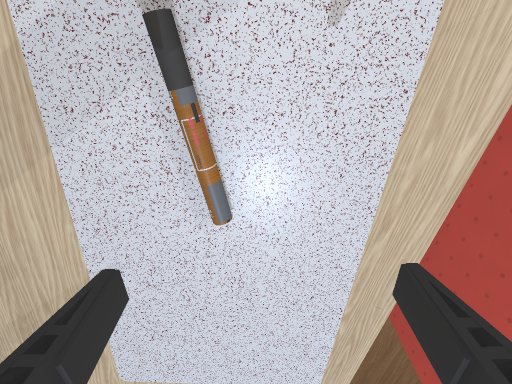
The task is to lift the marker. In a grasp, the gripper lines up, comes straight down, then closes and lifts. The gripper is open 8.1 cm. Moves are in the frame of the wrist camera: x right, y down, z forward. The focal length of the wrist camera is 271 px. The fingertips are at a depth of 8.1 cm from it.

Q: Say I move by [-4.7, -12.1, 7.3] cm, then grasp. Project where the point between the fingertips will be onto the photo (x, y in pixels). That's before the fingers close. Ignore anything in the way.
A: [175, 27]

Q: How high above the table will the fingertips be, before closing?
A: 0.7 cm

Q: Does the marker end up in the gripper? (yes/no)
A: yes
